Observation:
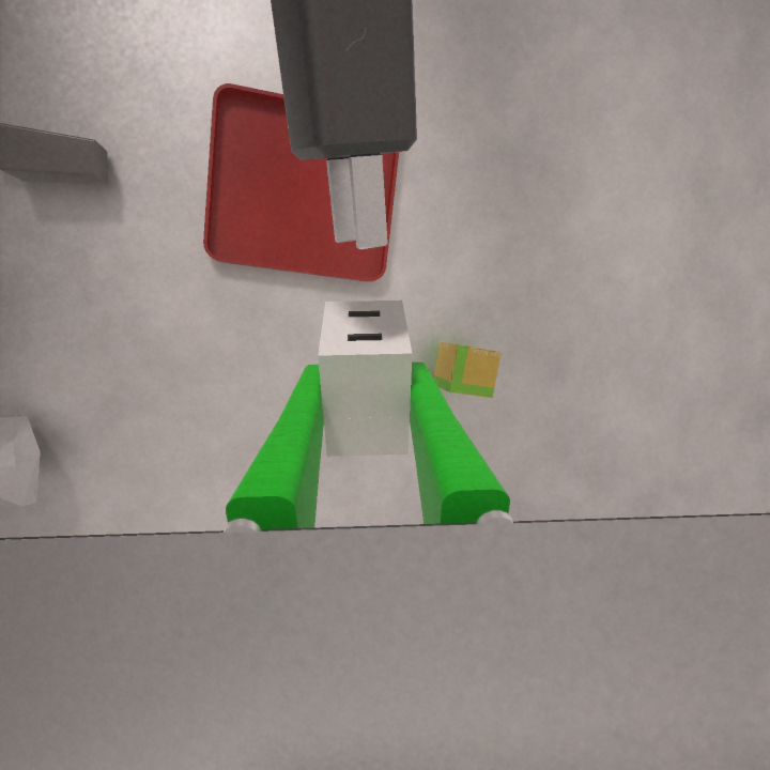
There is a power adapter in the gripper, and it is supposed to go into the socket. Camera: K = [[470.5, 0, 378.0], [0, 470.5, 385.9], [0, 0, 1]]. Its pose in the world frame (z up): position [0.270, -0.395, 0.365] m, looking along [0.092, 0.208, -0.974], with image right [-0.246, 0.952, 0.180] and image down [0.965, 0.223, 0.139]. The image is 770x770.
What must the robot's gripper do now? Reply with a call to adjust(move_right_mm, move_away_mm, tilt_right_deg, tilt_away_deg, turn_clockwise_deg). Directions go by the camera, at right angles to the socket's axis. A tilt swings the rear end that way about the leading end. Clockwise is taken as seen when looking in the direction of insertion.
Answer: adjust(0.5, 5.0, 4, -9, 23)

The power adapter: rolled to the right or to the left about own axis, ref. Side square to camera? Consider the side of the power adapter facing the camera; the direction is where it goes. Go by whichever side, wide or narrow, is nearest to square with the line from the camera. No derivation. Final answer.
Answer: right

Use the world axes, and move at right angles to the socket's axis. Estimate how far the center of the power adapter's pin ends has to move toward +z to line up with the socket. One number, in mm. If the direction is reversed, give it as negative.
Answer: -4.4

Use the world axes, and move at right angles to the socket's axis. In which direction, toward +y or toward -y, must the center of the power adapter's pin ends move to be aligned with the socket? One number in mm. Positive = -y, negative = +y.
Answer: -0.5

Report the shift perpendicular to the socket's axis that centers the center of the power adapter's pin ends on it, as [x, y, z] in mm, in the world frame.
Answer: [-2.4, 0.5, -4.4]

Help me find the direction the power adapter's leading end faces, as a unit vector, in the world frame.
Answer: [0.89, 0.36, -0.28]

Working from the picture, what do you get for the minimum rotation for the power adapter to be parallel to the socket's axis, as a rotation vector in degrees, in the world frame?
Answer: [-4, 9, -2]

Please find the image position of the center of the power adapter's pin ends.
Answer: (360, 244)

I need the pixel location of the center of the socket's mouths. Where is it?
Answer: (364, 325)

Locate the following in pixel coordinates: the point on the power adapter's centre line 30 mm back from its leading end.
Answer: (345, 79)

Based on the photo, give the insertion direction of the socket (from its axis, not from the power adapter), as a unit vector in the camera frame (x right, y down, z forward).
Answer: [0.01, 0.83, 0.56]

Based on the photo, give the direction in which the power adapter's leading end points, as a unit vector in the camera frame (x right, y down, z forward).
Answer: [0.07, 0.90, 0.43]

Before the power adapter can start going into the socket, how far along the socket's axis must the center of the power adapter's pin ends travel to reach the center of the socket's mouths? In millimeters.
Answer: 22.0 mm

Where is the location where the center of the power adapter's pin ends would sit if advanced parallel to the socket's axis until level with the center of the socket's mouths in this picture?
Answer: (362, 334)
